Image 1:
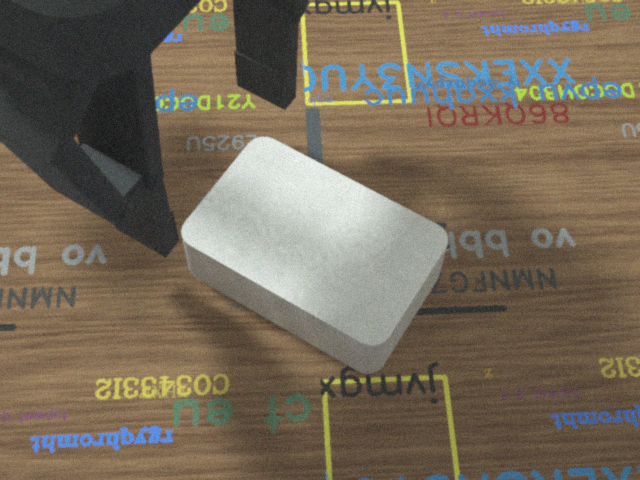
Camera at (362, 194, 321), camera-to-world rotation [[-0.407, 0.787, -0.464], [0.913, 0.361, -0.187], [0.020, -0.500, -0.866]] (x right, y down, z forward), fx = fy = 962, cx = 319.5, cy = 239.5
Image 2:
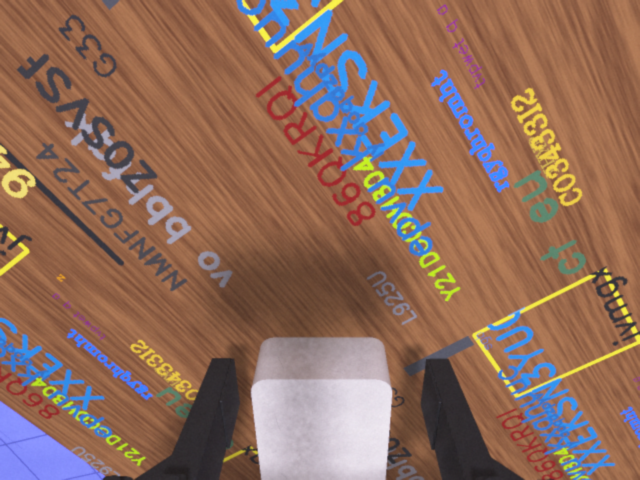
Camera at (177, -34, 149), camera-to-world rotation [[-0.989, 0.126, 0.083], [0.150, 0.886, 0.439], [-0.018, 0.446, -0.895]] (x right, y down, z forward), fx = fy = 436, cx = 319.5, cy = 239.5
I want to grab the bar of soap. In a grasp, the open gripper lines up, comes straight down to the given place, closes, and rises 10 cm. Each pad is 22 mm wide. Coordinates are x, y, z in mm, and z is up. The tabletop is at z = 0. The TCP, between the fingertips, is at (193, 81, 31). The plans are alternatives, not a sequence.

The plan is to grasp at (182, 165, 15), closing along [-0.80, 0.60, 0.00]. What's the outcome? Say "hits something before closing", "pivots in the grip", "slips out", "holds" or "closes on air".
hits something before closing

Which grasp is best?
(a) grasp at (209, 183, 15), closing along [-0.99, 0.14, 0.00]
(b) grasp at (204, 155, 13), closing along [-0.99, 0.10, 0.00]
(b)

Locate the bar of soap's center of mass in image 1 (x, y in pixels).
(314, 251)
